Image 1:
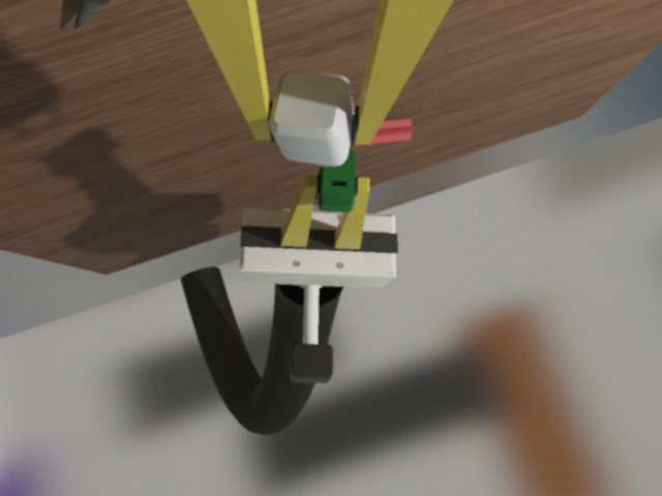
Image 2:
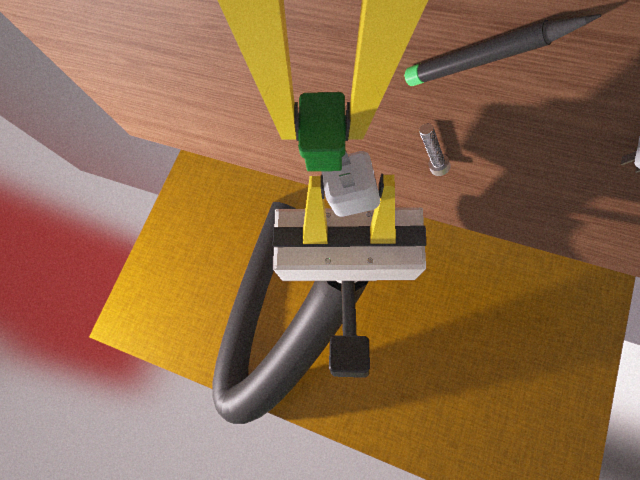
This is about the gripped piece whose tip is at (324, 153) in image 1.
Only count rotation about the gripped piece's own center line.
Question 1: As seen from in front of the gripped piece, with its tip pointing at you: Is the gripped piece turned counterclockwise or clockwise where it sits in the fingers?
Counterclockwise

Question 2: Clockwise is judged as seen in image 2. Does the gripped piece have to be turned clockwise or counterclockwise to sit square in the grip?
Clockwise

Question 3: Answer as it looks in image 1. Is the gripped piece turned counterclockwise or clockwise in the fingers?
Clockwise

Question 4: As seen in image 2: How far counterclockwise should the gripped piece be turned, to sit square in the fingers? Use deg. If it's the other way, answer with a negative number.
-10
